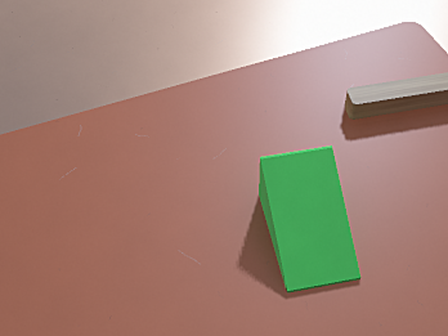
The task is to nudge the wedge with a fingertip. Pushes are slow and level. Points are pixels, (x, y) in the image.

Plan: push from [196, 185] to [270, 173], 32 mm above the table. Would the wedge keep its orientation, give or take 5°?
No.

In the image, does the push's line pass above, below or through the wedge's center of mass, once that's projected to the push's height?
Above it

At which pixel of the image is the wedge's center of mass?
[304, 209]

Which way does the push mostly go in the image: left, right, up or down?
right
